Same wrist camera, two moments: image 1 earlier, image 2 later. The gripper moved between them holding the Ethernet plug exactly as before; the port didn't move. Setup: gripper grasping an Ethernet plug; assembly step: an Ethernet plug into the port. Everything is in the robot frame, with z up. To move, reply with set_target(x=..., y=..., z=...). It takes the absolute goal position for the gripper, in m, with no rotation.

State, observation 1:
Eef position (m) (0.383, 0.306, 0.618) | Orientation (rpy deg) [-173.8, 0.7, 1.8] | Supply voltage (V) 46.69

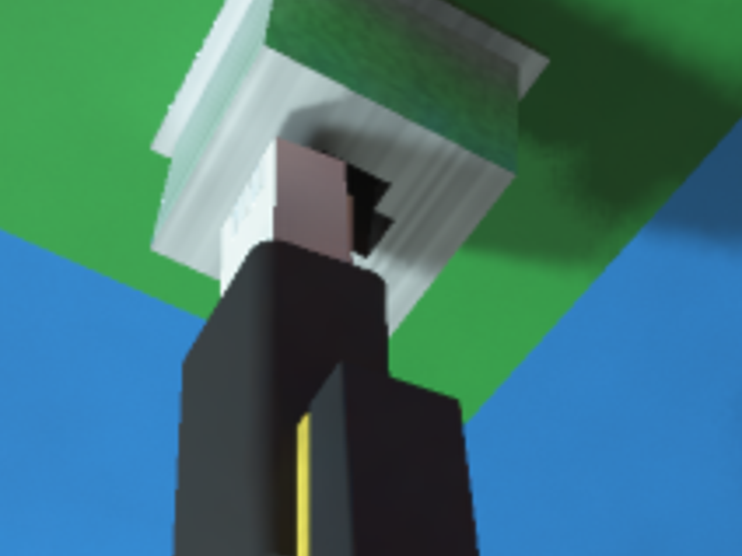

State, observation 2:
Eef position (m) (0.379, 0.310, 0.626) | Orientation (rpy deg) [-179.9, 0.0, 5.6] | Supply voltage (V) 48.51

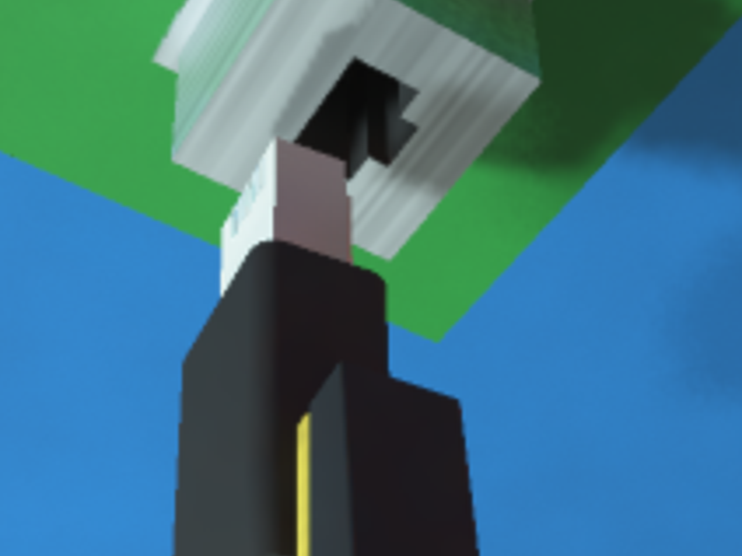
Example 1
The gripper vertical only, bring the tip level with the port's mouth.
set_target(x=0.379, y=0.310, z=0.616)
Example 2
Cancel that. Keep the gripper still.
set_target(x=0.379, y=0.310, z=0.626)
